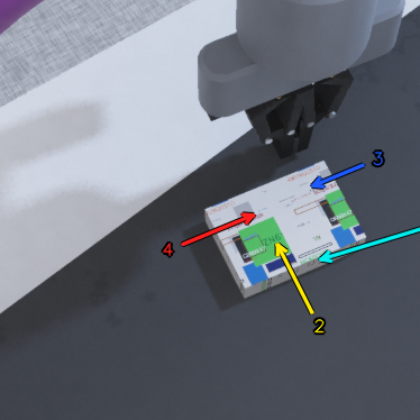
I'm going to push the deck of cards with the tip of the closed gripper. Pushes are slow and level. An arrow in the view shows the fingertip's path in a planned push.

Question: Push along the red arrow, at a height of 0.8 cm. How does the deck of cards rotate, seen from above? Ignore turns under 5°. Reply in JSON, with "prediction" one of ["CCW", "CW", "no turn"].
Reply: {"prediction": "CW"}
